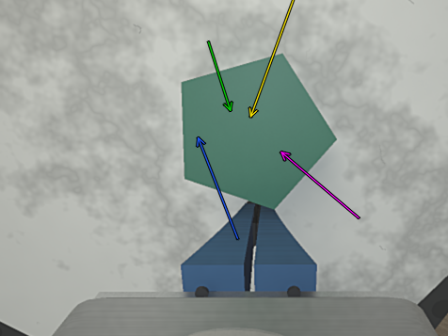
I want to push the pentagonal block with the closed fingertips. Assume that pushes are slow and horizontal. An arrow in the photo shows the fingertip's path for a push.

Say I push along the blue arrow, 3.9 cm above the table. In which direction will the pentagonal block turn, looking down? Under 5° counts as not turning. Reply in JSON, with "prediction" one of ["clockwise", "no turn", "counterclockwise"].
{"prediction": "clockwise"}
